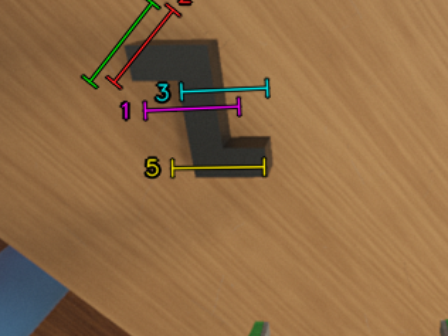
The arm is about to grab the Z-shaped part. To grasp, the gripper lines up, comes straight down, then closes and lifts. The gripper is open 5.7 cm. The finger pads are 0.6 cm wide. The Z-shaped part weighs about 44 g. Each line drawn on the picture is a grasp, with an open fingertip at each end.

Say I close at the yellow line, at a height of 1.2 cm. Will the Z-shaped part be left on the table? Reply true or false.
true
